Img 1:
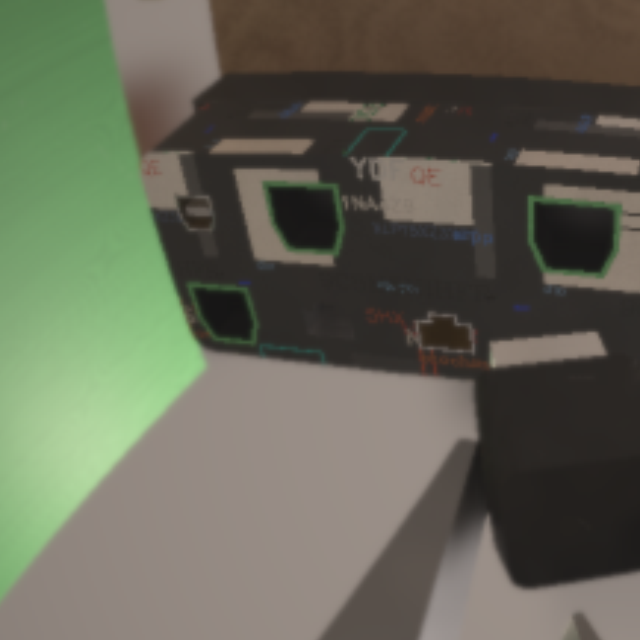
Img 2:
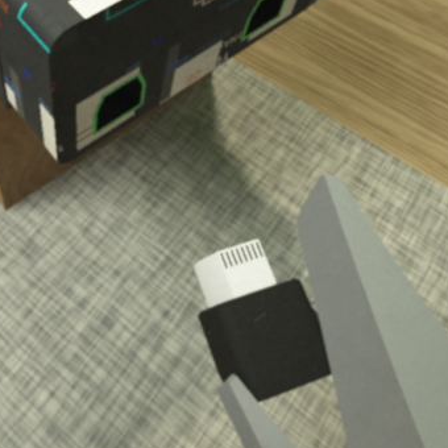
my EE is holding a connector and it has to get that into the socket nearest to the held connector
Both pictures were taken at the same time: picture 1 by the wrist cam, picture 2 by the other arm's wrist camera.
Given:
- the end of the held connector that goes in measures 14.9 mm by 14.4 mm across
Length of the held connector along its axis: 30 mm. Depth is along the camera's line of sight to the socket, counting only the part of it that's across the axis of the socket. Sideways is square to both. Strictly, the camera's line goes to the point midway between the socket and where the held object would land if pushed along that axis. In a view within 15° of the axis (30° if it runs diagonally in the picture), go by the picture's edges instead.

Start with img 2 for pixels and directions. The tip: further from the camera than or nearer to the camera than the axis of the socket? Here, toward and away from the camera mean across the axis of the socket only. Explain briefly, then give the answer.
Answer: Img 2: tip at (228, 251), socket at (119, 102)
Img 1: tip at (544, 380), socket at (573, 238)
Let g be the gap along the axis, d the offset away from img 2's camera, and s the offset to the right in img 2
s ≈ -4.8 mm
In img 2 it looks 43.9 mm out along the axis: 0.91 g + 0.42 d + 0.01 s = 43.9
In img 1 it looks 20.3 mm out along the axis: 0.56 g - 0.68 d + 0.48 s = 20.3
Solving: g = 46.1 mm, d = 4.7 mm
Final answer: Further

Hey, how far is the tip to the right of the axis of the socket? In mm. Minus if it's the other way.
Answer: -4.8

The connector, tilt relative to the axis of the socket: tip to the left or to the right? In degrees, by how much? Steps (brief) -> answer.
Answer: Tip at (228, 251)
30 mm back along its center line: (281, 385)
If it were straight, that would be at (325, 359)
The difference has a component of 50.9 px to the left
At about 4.59 px/mm, that's 50.9 / 4.59 = 11.1 mm
Its back end leans asin(11.1 / 30) = 22° that way, so its tip points to the right
Final answer: Right, 22°
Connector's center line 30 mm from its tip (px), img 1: (589, 523)
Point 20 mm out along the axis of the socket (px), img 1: (556, 301)
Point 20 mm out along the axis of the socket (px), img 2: (168, 155)
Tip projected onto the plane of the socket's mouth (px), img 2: (111, 119)
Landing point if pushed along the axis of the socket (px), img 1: (588, 212)

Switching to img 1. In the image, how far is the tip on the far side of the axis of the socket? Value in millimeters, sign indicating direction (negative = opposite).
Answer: -6.5

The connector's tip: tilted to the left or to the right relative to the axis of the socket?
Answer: Left

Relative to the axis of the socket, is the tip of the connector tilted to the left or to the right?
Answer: Left
